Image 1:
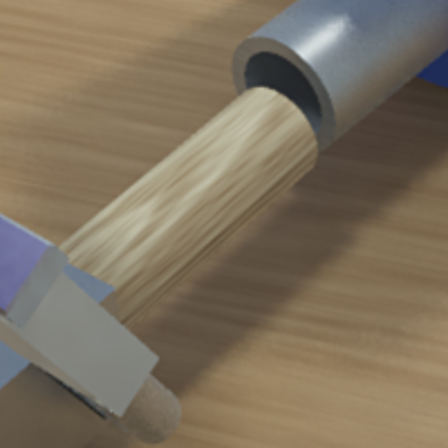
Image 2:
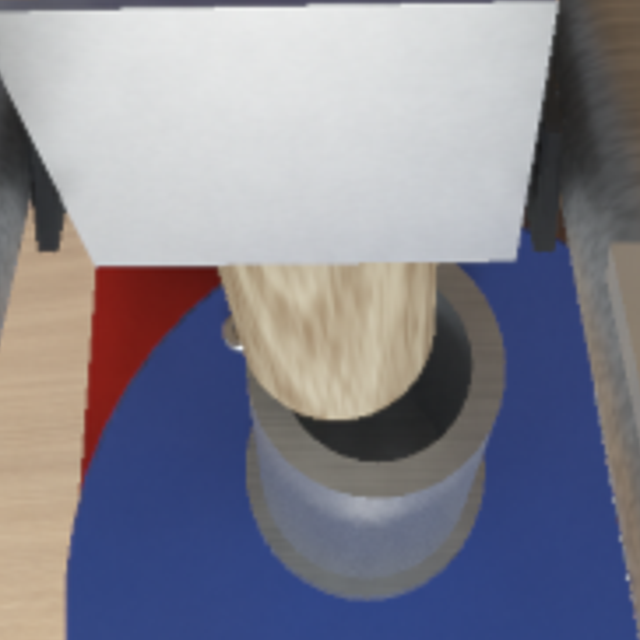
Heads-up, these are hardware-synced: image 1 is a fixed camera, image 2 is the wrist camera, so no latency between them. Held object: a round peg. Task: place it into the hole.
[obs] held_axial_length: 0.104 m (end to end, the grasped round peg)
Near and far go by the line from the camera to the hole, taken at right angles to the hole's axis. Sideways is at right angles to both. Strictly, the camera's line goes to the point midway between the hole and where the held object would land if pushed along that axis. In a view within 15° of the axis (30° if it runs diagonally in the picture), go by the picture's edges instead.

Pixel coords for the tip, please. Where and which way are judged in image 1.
(277,130)
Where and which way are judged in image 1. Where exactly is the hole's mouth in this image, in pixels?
(282,95)
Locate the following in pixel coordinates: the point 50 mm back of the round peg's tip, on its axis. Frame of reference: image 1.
(112,272)
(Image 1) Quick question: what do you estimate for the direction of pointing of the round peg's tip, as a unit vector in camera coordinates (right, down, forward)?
[0.60, -0.46, 0.65]
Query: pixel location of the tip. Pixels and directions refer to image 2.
(336,318)
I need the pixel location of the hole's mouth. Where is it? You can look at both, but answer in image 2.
(375,361)
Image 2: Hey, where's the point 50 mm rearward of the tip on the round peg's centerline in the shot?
(314,139)
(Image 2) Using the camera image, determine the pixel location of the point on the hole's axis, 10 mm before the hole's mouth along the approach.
(378,335)
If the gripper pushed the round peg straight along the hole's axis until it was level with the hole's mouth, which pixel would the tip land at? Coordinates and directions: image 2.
(336,336)
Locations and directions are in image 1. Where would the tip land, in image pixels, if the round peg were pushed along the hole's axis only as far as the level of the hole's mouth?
(299,113)
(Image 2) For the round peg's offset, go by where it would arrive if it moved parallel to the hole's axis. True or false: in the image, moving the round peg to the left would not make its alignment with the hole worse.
False
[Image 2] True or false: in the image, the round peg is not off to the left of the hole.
False
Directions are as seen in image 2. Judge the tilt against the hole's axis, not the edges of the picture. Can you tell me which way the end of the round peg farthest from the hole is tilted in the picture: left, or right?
Left
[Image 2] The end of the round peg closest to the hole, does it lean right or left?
It leans right.
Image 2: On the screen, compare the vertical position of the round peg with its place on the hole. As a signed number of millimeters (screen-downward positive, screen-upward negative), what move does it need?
+3 mm
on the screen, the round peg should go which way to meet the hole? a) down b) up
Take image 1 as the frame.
b
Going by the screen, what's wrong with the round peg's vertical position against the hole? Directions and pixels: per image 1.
It's low
